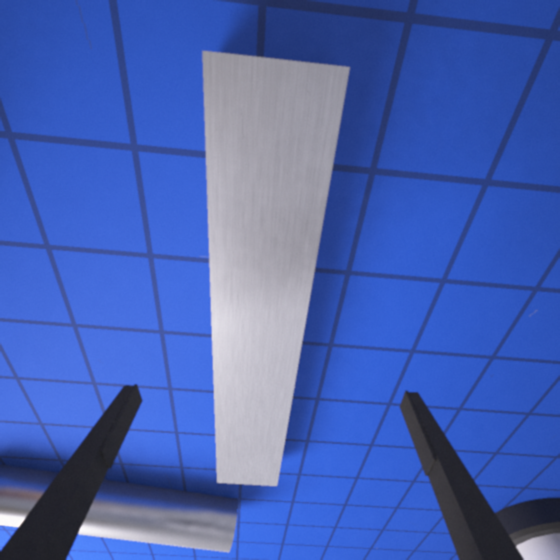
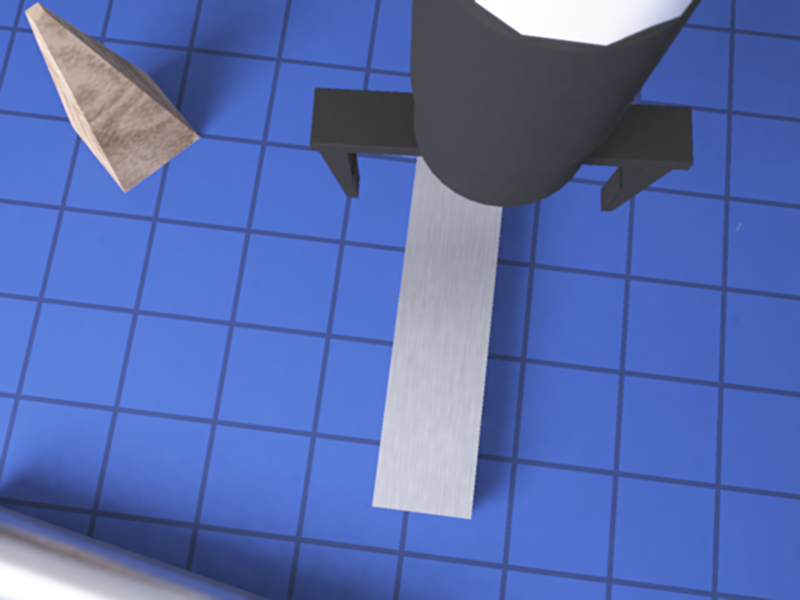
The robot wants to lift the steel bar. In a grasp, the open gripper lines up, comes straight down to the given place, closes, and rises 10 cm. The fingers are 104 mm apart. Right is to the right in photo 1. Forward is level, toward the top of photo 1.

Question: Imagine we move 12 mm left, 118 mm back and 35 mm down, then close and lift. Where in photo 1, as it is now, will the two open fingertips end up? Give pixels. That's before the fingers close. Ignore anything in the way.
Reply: (184, 461) and (332, 465)

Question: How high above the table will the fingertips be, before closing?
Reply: 13 mm

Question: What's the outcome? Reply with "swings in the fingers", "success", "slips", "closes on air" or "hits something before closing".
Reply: swings in the fingers
